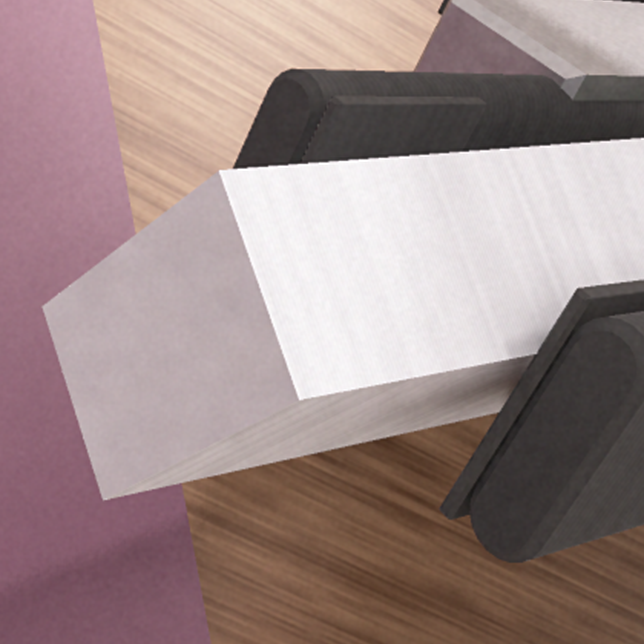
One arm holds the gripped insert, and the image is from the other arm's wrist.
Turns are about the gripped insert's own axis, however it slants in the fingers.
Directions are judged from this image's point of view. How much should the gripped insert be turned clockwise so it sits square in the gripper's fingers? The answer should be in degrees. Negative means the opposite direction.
-31
